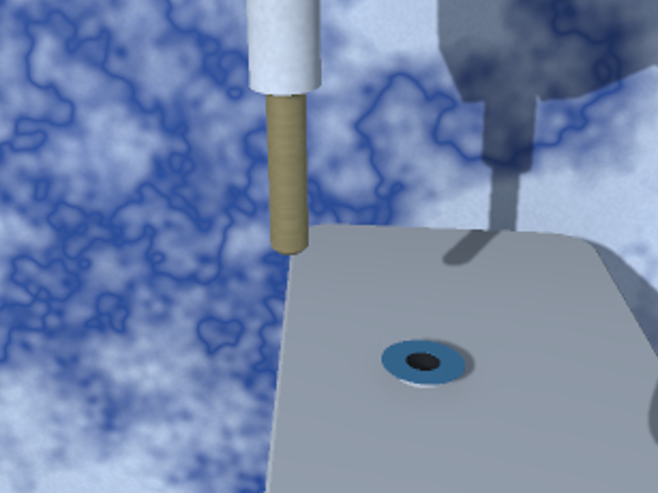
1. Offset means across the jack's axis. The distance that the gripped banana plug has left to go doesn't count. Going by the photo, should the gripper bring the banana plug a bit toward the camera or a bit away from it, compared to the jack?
A bit away from the camera, 11 mm.

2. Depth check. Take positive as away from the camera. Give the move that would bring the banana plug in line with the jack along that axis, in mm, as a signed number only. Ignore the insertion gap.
+11

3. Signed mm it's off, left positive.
16 mm

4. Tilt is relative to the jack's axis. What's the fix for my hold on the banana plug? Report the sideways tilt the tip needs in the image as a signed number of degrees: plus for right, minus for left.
-2.6°

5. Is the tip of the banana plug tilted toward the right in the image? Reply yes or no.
yes

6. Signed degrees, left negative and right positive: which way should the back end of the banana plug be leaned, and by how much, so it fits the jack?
+2.6°
